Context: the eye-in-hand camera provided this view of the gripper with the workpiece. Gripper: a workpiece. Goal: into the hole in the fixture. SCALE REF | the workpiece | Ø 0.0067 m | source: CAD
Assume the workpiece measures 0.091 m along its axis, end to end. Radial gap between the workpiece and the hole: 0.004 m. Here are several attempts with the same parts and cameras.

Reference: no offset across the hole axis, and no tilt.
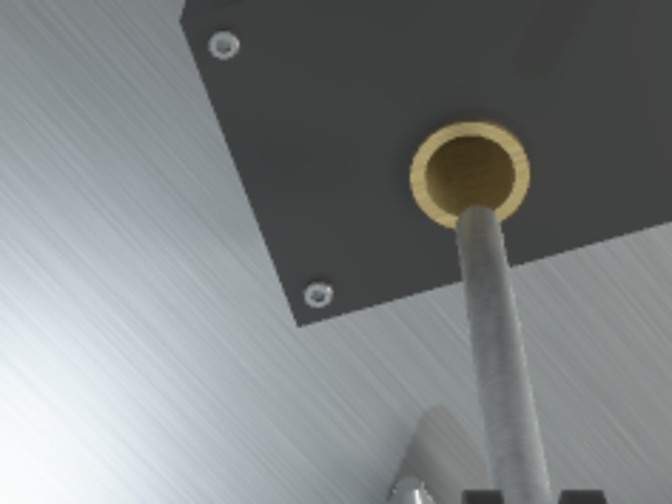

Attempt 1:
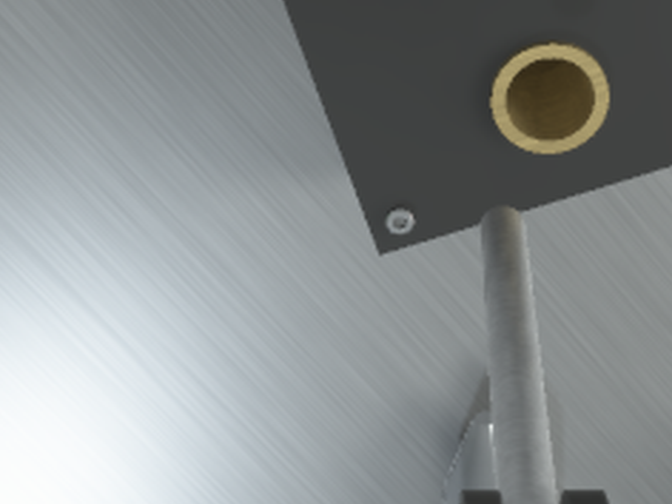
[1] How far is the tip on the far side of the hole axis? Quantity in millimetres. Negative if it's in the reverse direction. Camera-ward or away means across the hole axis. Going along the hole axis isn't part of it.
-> 7.5
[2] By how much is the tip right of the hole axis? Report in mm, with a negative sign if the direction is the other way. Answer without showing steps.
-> -12.0
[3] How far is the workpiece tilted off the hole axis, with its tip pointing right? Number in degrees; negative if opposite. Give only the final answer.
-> 3
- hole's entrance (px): [550, 99]
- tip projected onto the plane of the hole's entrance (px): [489, 158]
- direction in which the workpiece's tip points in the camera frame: [0.05, -0.39, 0.92]

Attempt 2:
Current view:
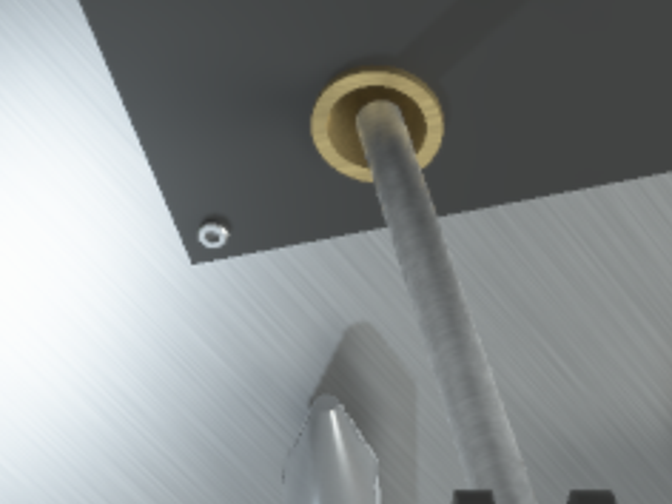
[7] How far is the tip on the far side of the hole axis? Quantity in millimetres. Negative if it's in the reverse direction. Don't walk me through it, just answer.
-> -2.2
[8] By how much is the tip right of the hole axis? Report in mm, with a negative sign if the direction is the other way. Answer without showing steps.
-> 0.1
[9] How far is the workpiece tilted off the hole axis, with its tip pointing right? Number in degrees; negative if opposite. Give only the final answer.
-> -15
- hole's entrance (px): [376, 128]
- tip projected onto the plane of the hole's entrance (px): [378, 115]
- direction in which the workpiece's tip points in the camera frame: [-0.19, -0.60, 0.77]
